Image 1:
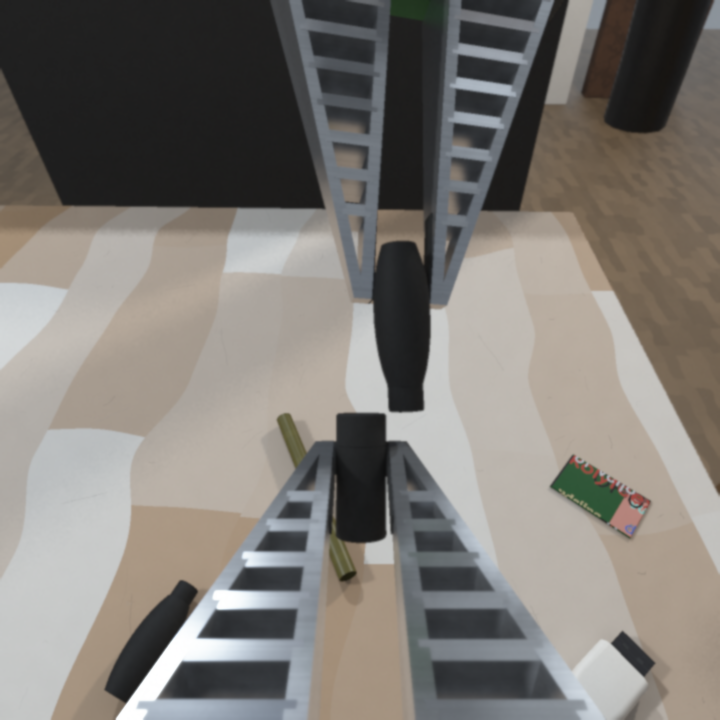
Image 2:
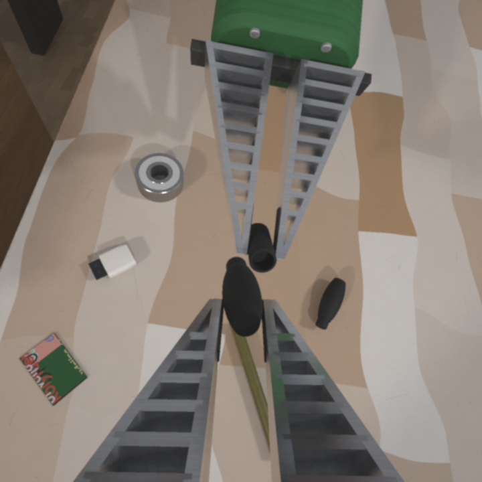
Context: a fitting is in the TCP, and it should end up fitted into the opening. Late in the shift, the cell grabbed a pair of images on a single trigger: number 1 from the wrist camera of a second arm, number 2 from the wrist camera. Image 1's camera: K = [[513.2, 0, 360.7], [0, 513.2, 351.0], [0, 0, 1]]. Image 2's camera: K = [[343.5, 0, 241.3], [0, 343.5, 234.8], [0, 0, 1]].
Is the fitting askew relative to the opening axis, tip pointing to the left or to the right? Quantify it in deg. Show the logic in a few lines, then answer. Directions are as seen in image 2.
Tip at [236, 265]
30 mm back along its center line: [242, 303]
If it were straight, that would be at [238, 306]
The difference has a component of 4.9 px to the right
At about 2.73 px/mm, that's 4.9 / 2.73 = 1.8 mm
Its back end leans asin(1.8 / 30) = 3° that way, so its tip points to the left
Answer: Left, 3°

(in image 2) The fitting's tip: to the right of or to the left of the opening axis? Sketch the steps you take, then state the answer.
Tip at [236, 265], opening at [262, 261]
Gap along the axis ≈ 0.5 mm
Pushed straight in, it lands at [236, 265]
Its miss has a component of 27.1 px to the left
Scale that way ≈ 2.24 px/mm
Offset = 27.1 / 2.24 = 12.1 mm
Answer: Left

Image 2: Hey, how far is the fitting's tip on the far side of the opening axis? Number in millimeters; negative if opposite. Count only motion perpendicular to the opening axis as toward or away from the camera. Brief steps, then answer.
Image 2: tip at [236, 265], opening at [262, 261]
Image 1: tip at [406, 410], opening at [361, 413]
Let g be the gap along the axis, d the offset away from image 2's camera, and s the offset to the right in image 2
s ≈ -12.1 mm
In image 2 it looks -0.4 mm out along the axis: 0.5 g + 0.86 d + 0.07 s = -0.4
In image 1 it looks 0.6 mm out along the axis: 1.0 g + 0.04 d - 0.01 s = 0.6
Solving: g = 0.5 mm, d = 0.2 mm
Answer: 0.2

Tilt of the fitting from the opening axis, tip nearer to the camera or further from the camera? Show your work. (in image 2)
Tip at [236, 265]
30 mm back along its center line: [242, 303]
If it were straight, that would be at [238, 306]
The difference has a component of 2.6 px nearer to the camera
At about 2.24 px/mm, that's 2.6 / 2.24 = 1.2 mm
Its back end leans asin(1.2 / 30) = 2° that way, so its tip points further from the camera
Answer: Further
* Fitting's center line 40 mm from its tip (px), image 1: [398, 254]
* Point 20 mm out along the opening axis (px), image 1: [361, 333]
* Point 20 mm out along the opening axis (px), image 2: [267, 286]
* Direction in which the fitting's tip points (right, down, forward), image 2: [-0.10, -0.38, 0.92]
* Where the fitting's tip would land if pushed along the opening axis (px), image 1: [406, 412]
